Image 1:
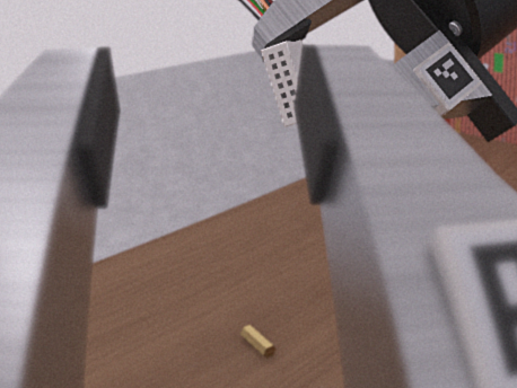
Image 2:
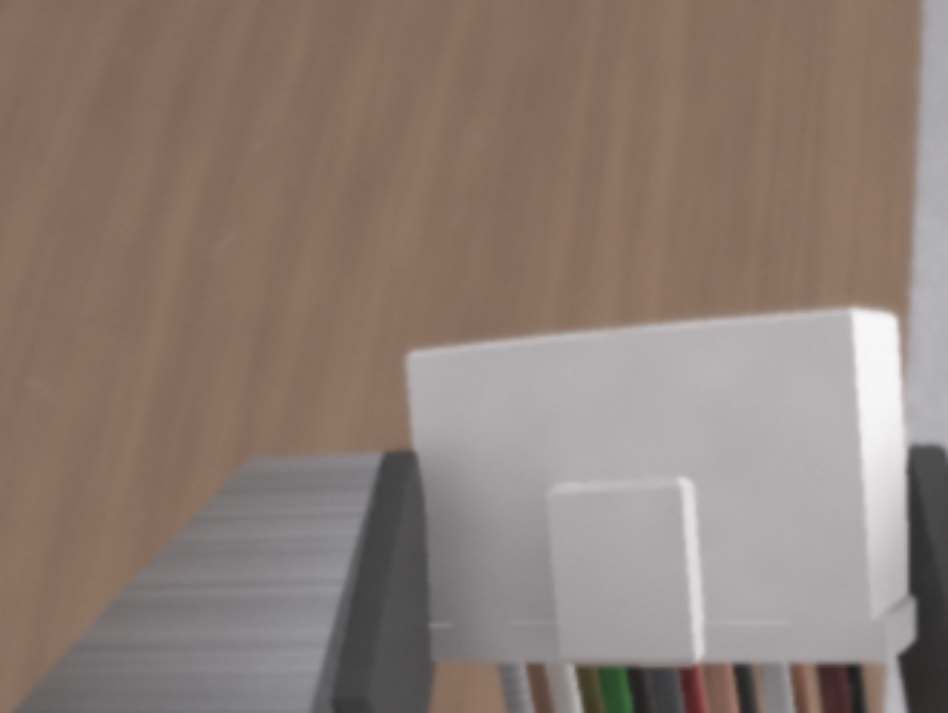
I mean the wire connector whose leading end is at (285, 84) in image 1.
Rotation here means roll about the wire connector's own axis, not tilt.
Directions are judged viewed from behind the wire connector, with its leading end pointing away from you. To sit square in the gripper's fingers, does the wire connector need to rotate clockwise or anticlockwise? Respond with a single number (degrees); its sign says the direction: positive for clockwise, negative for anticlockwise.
+23
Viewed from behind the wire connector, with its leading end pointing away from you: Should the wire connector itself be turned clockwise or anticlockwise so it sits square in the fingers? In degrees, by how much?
clockwise, 23 deg
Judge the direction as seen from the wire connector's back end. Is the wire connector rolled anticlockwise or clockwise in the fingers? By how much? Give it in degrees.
anticlockwise, 23 deg
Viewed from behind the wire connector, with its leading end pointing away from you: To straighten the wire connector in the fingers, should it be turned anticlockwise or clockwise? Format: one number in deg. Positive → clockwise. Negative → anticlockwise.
+23
